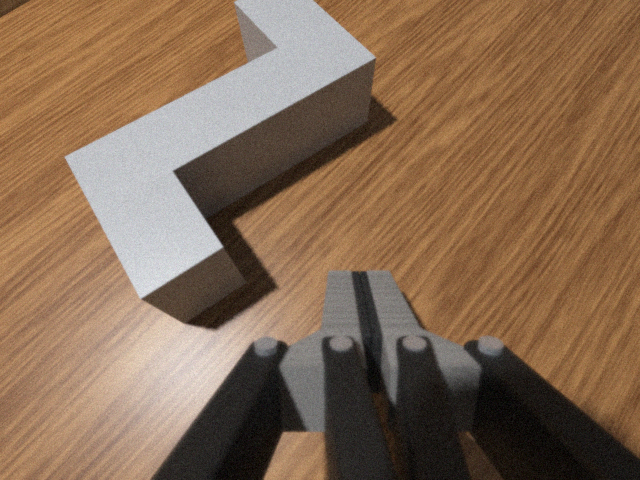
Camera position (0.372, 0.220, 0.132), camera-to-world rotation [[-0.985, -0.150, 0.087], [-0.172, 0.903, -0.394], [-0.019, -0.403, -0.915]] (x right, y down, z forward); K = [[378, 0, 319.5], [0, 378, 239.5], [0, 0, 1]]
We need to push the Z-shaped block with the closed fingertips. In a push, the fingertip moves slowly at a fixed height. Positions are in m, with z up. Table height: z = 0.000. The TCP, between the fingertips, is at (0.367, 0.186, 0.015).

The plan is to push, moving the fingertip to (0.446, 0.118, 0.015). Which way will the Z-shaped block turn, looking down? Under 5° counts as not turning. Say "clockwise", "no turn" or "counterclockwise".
clockwise

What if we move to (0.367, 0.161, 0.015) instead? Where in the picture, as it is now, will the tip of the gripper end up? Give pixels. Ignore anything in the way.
(367, 225)

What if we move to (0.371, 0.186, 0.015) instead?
(348, 292)

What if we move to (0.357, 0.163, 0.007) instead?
(395, 244)

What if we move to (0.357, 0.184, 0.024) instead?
(397, 285)

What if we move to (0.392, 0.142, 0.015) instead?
(308, 168)

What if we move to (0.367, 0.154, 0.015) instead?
(370, 207)
